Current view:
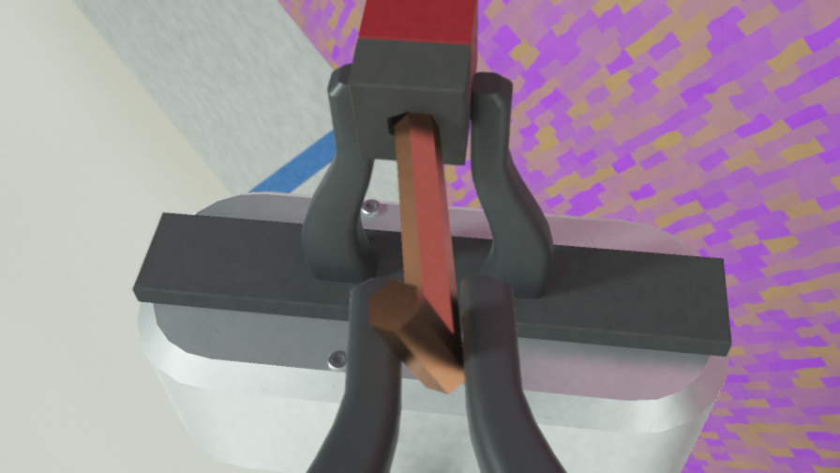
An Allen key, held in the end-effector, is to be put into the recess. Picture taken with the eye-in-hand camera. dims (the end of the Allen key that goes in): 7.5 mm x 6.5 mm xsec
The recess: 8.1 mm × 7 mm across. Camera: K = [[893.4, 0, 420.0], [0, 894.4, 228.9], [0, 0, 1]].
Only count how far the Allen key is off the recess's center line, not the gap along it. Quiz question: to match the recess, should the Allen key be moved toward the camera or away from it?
Away from it
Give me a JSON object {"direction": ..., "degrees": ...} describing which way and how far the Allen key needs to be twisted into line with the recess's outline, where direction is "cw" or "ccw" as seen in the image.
{"direction": "cw", "degrees": 19}
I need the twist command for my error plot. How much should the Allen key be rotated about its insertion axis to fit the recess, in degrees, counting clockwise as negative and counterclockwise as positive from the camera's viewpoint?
-19°
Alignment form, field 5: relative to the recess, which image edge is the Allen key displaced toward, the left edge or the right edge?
Right edge
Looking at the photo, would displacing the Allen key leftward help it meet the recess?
Yes
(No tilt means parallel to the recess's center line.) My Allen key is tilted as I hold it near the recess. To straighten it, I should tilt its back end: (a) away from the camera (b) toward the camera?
a
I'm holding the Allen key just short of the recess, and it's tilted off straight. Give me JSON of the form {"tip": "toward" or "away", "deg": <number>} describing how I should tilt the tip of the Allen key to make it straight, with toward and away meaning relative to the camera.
{"tip": "toward", "deg": 5}
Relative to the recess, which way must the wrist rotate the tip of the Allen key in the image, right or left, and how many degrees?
Right, 10 degrees
